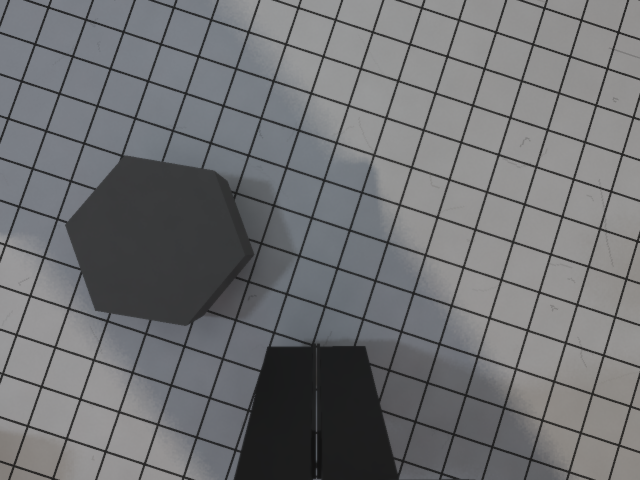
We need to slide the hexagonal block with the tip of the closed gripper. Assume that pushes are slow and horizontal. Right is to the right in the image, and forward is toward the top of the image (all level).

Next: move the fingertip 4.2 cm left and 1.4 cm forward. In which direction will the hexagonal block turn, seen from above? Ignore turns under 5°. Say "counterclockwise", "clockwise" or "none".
clockwise

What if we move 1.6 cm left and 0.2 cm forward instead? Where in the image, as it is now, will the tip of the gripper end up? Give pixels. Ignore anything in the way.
(260, 354)
